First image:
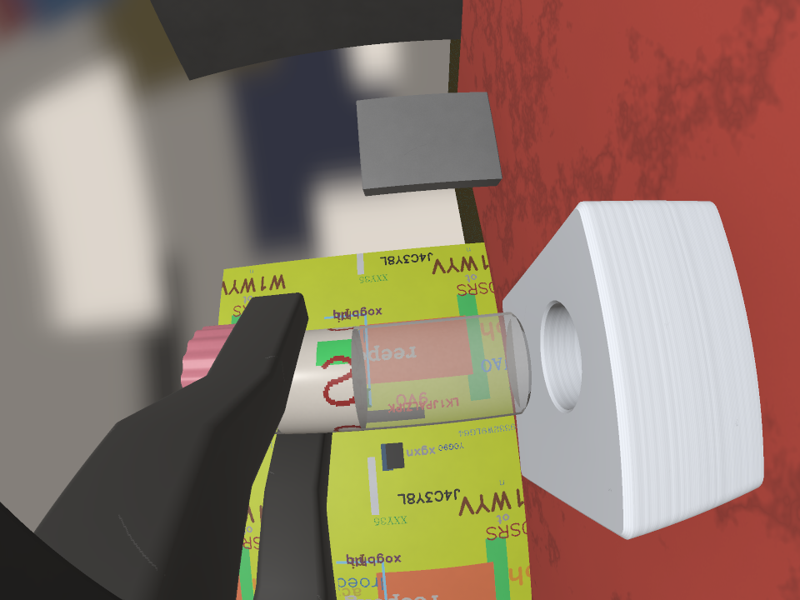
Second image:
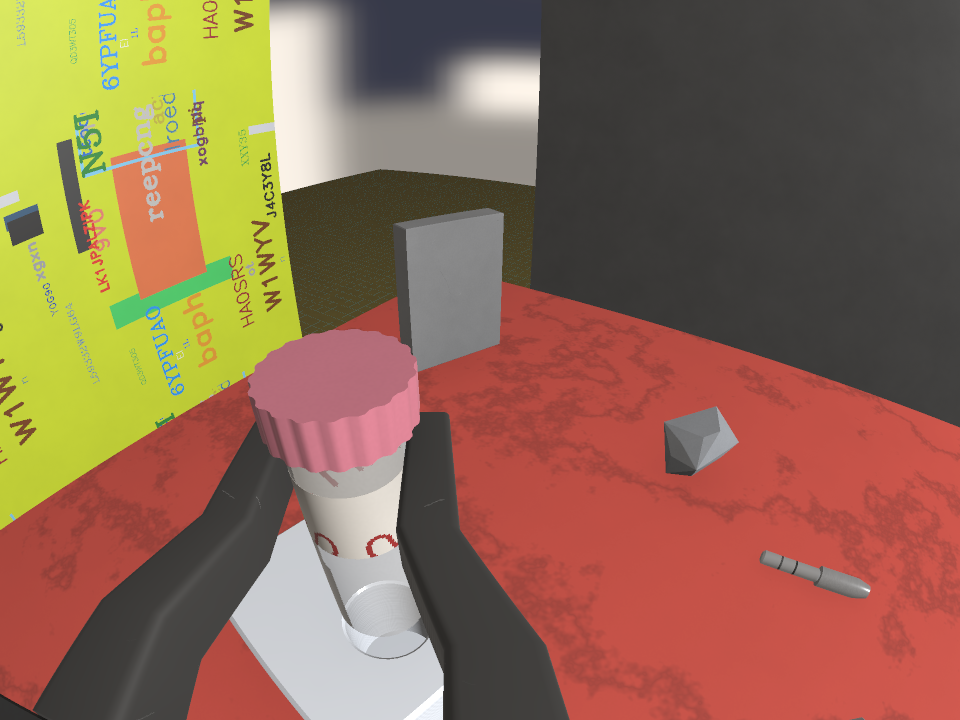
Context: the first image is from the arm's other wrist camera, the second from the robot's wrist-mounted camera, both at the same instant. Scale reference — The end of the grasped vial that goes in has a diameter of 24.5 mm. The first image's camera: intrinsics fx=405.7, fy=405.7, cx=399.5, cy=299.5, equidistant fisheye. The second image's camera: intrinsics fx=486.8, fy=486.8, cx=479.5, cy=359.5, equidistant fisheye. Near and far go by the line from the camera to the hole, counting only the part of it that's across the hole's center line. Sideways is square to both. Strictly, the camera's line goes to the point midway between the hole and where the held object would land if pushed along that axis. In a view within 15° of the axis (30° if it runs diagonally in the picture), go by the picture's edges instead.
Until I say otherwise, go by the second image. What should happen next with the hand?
It's lined up and straight, so slide it straight in.
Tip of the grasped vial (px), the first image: (517, 362)
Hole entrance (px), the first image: (558, 357)
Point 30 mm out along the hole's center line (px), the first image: (436, 371)
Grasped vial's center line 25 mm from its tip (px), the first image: (412, 374)
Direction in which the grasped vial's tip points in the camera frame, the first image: [1.00, -0.09, -0.01]
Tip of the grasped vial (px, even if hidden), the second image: (382, 600)
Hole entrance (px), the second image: (387, 618)
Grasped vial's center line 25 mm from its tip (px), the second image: (368, 548)
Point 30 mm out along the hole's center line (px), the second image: (372, 561)
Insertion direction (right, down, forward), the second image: [-0.01, 0.86, 0.52]
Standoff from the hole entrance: 10.6 mm
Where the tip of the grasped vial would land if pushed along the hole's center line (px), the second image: (387, 618)
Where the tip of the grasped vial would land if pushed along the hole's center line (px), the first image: (558, 357)
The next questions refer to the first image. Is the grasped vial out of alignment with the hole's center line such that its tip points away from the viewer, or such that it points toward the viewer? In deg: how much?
0°
